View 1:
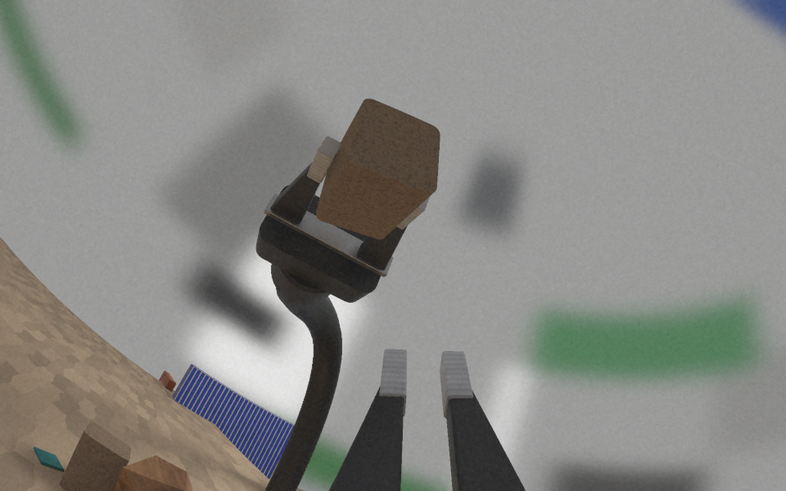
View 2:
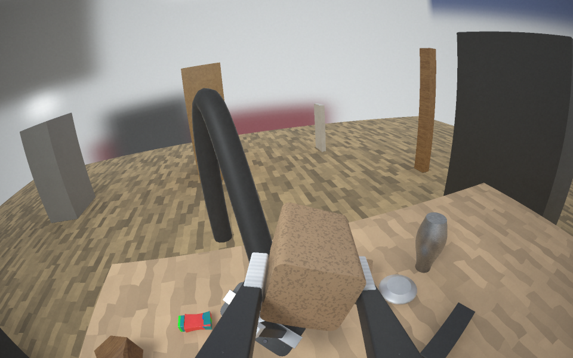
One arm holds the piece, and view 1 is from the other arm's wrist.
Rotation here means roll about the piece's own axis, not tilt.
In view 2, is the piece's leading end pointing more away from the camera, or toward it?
Away
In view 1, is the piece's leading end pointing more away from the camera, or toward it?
Toward
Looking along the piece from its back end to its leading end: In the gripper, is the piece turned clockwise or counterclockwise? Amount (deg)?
Clockwise, 12 deg
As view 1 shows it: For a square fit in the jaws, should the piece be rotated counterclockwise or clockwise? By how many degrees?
Clockwise, 12 deg
